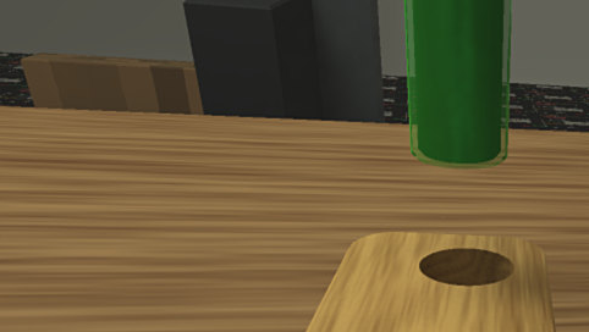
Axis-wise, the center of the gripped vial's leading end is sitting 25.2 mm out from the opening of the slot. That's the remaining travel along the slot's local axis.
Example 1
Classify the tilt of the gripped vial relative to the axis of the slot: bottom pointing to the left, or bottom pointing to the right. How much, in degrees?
0°
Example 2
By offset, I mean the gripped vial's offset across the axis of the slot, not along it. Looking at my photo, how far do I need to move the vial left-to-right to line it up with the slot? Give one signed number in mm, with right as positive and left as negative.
+1.6 mm
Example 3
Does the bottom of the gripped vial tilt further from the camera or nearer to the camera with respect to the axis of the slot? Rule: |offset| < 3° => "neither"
neither
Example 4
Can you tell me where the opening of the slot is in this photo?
x=467, y=265
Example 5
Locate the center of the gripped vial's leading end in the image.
x=459, y=157
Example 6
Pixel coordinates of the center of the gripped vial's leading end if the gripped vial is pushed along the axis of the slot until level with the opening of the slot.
x=460, y=261
